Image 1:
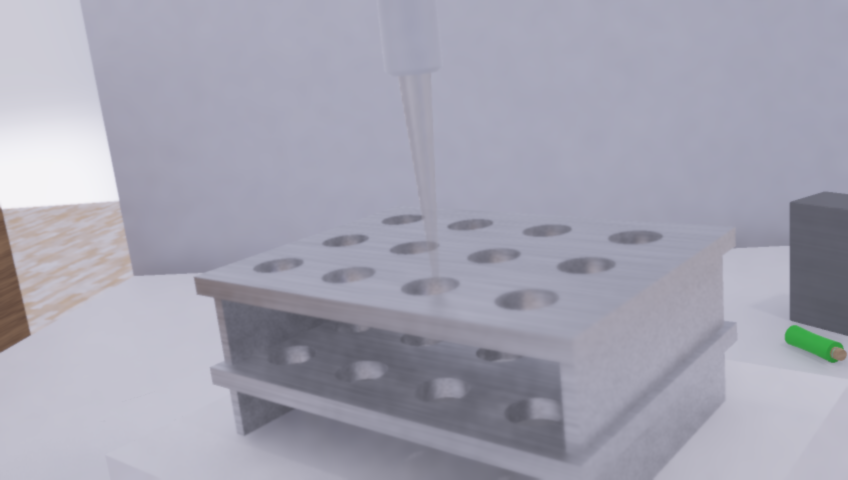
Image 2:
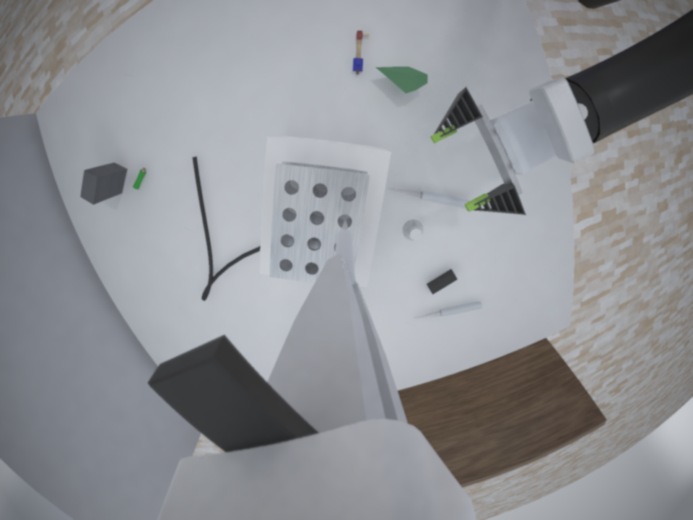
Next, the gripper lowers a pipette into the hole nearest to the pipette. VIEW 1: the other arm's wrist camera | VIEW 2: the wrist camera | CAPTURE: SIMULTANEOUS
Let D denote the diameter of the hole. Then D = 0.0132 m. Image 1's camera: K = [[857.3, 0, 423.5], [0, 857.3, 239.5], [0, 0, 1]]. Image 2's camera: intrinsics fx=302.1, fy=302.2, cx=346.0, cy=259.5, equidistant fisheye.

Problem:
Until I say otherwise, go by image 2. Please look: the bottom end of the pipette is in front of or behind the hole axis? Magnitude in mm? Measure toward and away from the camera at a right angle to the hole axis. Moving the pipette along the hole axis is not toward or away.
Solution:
in front, 1.9 mm

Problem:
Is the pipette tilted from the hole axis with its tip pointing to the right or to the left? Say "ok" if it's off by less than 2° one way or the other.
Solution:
ok

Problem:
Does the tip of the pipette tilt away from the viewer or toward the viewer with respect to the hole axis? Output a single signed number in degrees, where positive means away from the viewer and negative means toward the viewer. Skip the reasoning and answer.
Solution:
0
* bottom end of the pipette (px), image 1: [436, 282]
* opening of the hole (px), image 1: [430, 286]
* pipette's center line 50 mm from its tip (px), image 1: [411, 50]
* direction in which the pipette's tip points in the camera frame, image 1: [0.10, 0.96, 0.24]
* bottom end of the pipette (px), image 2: [345, 219]
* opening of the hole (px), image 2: [344, 221]
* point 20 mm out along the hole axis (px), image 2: [344, 228]
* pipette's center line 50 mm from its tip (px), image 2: [344, 238]
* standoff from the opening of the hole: 1.2 mm
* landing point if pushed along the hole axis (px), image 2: [345, 219]
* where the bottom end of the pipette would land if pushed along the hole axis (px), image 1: [437, 287]
